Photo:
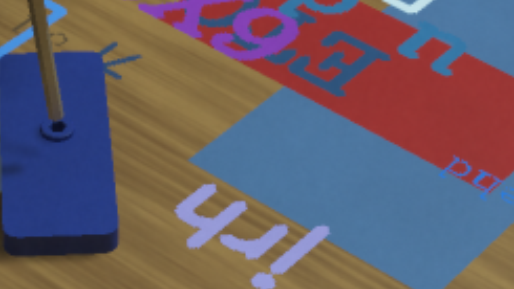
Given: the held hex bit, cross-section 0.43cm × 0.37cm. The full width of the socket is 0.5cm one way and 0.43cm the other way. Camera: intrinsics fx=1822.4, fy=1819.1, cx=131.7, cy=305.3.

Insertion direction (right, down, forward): [-0.02, 0.70, 0.71]
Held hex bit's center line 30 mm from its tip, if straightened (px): (55, 29)
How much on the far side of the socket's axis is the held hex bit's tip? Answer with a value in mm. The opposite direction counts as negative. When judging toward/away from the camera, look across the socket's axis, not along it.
-11.8
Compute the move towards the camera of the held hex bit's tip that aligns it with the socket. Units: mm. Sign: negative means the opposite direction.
-11.8
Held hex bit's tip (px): (56, 117)
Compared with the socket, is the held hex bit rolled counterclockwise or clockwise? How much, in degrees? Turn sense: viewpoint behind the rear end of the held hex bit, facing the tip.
Can't tell exactly from this view: somewhere between 8° clockwise and 43° counterclockwise. I'd look again from closer, or from another side.
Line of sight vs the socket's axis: 50°
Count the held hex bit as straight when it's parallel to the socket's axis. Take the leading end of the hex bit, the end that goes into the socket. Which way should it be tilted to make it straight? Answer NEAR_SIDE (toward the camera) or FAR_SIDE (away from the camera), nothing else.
FAR_SIDE
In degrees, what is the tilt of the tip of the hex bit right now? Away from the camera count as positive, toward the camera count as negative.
-5°
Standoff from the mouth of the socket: 12.9 mm
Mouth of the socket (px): (57, 126)
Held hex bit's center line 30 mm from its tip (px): (40, 24)
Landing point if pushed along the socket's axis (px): (57, 153)
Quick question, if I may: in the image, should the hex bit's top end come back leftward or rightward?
It should come back 8° rightward.
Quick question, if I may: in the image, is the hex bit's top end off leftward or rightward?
It is off 8° leftward.
